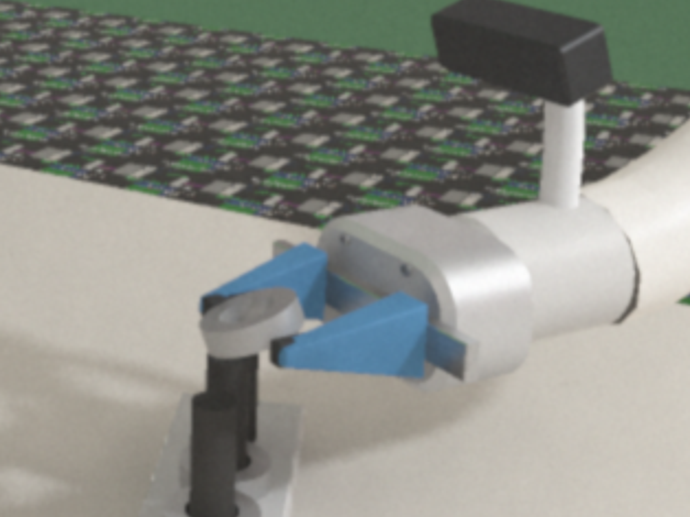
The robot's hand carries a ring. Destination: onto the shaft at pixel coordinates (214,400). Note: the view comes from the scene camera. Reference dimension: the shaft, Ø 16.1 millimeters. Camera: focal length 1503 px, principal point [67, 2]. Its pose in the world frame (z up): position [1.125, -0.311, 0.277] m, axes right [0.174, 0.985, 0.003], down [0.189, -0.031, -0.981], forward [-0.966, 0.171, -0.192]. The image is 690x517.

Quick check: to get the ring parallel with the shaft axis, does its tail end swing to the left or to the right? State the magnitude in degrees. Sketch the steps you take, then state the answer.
Bottom at [256, 335]
10 mm back along its center line: [246, 308]
If it were straight, that would be at [256, 307]
The difference has a component of 10.2 px to the left
At about 2.95 px/mm, that's 10.2 / 2.95 = 3.5 mm
Its tail end leans asin(3.5 / 10) = 20° that way, so its bottom points to the right
Final answer: right, 20 degrees
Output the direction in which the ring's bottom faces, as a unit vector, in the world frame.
[0.15, 0.32, -0.94]
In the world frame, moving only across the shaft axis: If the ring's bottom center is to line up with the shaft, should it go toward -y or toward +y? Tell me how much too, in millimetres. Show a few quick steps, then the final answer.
Move to the right ≈ -13.7 mm, along [0.29, 0.96, 0.00]
Move away from the viewer ≈ 5.3 mm, along [-0.96, 0.29, 0.00]
y: -13.7 × 0.96 + 5.3 × 0.29 = -11.6 mm
Final answer: -y, 11.6 mm
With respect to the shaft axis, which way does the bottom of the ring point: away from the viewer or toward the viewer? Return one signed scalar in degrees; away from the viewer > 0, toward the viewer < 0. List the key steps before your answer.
If it were straight, the ring would be seen about 67° from end-on
It's seen about 71° from end-on
Its tail end leans 71 - 67 = 4° away from the viewer, so its bottom points toward the viewer
Final answer: -4
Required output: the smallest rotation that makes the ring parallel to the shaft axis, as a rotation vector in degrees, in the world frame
[-18, 9, 0]
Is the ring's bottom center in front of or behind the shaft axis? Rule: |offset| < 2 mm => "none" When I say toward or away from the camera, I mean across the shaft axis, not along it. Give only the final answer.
in front
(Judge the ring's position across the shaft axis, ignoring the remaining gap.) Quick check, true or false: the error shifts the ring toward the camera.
True
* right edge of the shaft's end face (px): [237, 401]
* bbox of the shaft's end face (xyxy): [191, 390, 237, 411]
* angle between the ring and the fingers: 106 degrees
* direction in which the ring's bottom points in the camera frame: [0.33, 0.94, 0.09]
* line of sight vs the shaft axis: 64 degrees
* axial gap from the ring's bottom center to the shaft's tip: 27.4 mm
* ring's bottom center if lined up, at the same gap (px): [216, 326]
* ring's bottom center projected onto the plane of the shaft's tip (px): [253, 409]
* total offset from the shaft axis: 14.7 mm
